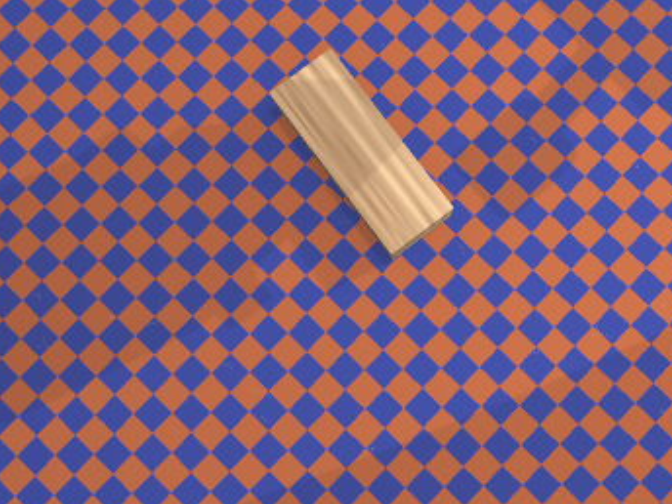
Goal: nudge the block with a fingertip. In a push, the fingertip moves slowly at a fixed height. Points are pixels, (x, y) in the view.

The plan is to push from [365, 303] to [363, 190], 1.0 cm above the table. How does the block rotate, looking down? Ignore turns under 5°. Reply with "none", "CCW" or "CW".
CCW
